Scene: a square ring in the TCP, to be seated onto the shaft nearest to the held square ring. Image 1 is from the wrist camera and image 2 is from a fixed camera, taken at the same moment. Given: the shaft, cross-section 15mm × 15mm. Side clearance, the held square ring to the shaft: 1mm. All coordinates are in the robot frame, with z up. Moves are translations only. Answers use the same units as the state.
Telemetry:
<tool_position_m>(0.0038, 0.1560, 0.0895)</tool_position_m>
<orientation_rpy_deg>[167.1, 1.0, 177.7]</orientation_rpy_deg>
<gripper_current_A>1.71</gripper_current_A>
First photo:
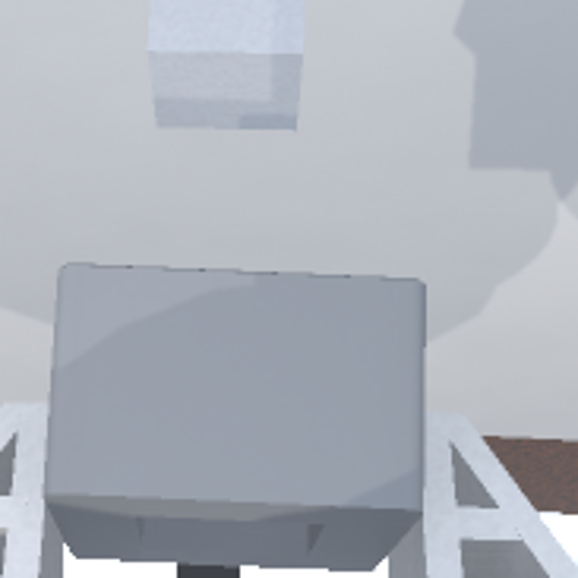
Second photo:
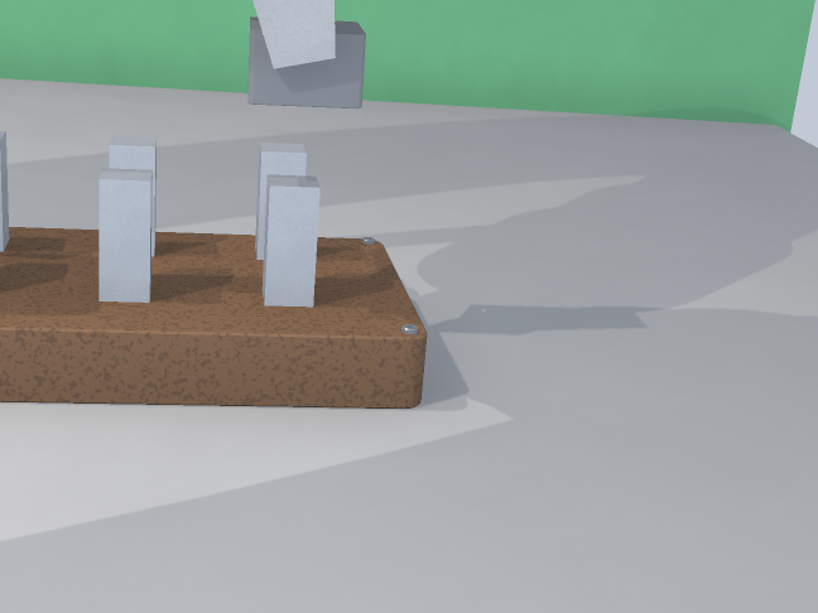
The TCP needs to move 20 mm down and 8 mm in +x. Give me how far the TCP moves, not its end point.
(0.0080, 0.0000, -0.0200)

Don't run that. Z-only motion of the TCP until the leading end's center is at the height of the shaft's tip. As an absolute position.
(0.0038, 0.1560, 0.0646)

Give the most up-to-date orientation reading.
[167.1, 1.0, 177.7]
